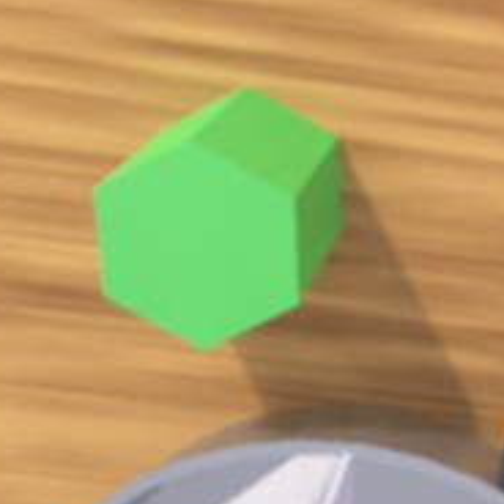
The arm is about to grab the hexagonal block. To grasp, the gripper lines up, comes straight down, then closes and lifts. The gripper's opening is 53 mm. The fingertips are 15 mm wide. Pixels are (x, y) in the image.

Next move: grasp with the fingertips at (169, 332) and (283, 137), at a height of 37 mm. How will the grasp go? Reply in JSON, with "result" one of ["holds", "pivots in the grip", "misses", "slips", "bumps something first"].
{"result": "holds"}
